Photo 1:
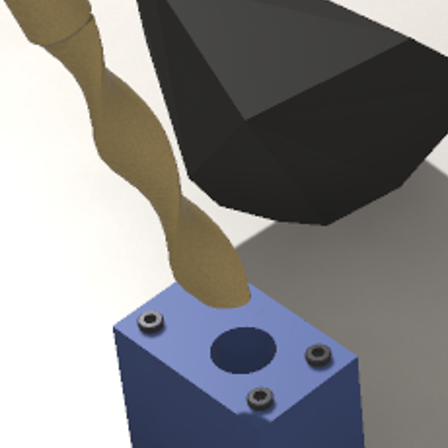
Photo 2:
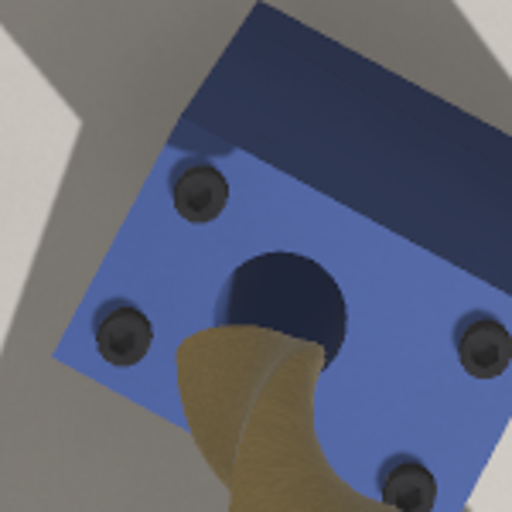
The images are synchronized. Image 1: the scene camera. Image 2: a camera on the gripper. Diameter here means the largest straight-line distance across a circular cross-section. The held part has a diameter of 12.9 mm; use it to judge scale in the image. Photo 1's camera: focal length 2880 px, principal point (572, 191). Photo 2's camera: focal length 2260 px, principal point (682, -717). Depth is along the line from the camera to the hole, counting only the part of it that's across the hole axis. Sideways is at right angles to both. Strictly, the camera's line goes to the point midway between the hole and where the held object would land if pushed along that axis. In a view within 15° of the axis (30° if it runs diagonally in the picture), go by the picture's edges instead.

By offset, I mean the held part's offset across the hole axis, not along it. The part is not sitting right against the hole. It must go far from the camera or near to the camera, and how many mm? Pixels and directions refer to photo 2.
Far from the camera, by 4.5 mm.

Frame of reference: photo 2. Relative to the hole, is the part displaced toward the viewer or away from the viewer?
Toward the viewer

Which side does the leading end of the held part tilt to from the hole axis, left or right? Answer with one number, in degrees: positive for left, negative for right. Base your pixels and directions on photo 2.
+18

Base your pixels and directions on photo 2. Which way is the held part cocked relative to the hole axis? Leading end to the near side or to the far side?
far side

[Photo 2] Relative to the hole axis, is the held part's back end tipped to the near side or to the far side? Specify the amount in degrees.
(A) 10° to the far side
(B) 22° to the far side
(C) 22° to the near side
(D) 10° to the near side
D
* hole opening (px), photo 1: (243, 350)
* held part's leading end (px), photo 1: (225, 297)
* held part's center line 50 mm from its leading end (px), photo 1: (110, 107)
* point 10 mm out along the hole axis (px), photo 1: (239, 314)
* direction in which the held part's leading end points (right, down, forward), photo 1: [0.35, 0.72, 0.60]
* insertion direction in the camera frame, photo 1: [0.00, 0.74, 0.68]
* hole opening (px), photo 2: (280, 319)
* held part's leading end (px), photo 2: (245, 358)
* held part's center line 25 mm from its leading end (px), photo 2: (294, 480)
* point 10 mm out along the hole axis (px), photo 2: (260, 365)
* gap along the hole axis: 19.1 mm
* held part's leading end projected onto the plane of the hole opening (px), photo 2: (285, 271)
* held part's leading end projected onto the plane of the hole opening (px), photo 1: (233, 366)

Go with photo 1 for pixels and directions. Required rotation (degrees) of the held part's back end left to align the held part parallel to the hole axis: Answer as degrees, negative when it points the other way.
-19

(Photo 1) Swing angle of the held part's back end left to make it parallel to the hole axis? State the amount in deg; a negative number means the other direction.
-19

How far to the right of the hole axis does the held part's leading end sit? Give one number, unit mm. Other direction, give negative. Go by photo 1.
-2.3

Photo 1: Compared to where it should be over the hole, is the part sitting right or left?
left
